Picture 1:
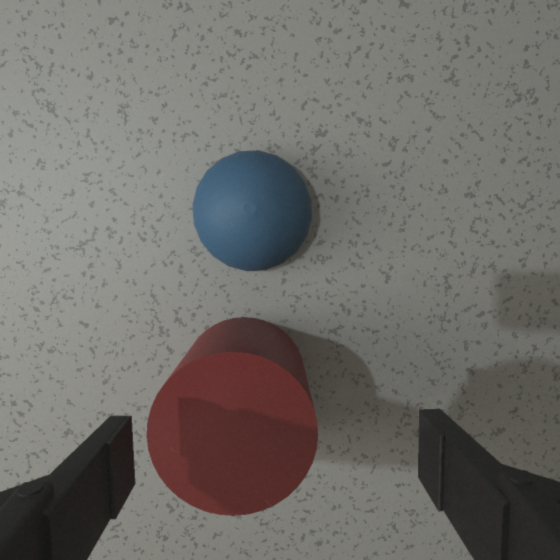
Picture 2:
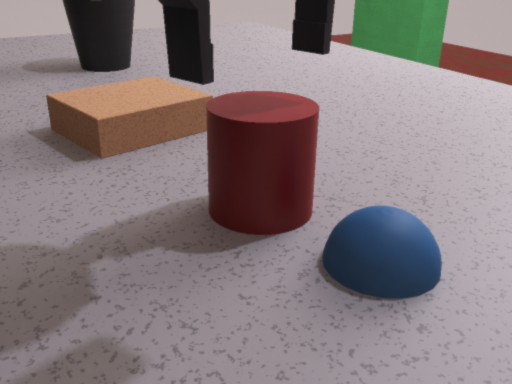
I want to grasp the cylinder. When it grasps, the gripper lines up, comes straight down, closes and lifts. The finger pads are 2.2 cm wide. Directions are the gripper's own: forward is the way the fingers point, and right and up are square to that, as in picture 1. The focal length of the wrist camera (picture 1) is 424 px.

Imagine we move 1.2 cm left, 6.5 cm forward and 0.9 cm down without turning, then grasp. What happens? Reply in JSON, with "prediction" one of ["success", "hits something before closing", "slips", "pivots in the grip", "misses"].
{"prediction": "success"}
